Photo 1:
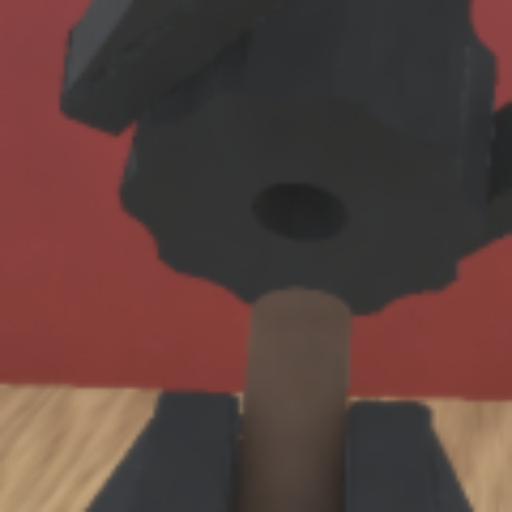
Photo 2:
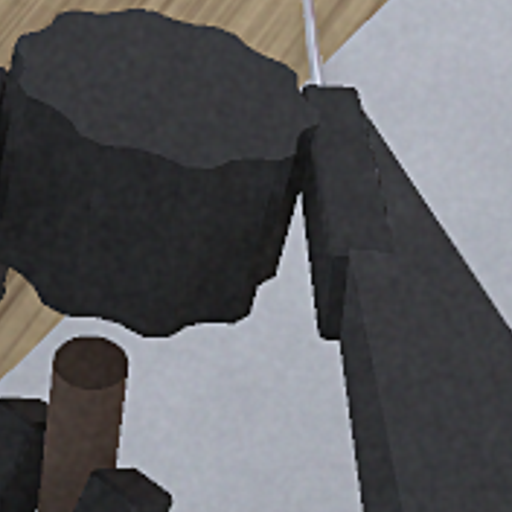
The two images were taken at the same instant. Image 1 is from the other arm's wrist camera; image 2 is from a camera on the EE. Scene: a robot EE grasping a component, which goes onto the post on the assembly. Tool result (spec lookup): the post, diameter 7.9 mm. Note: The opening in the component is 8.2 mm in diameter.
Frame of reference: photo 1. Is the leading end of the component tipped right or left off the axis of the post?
left
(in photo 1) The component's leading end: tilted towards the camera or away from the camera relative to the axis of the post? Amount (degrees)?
towards, 4°
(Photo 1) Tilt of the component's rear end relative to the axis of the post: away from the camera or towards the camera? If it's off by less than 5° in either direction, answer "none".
none
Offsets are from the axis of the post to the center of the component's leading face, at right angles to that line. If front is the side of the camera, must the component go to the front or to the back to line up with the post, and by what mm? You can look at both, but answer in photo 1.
To the front, 5.3 mm.
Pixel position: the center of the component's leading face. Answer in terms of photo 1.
(300, 212)
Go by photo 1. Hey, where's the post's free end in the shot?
(301, 314)
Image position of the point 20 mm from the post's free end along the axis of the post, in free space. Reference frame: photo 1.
(314, 110)
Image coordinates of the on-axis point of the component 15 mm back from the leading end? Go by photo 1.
(322, 82)
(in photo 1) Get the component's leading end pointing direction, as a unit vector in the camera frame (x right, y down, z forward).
[-0.11, 0.74, -0.66]
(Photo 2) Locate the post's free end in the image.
(91, 361)
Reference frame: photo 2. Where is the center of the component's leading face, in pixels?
(130, 230)
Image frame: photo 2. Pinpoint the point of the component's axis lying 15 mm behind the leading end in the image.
(160, 106)
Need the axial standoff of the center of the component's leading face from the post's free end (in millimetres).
13.0 mm
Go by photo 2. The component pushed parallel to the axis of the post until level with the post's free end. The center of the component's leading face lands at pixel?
(118, 333)
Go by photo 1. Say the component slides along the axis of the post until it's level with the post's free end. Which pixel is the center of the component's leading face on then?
(290, 346)
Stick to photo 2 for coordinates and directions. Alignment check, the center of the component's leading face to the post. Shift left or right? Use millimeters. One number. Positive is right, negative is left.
-2.5
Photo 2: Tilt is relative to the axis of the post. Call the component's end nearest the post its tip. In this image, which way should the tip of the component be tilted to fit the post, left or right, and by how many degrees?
Right, 6 degrees
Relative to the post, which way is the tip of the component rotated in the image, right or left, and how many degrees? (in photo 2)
Left, 6 degrees
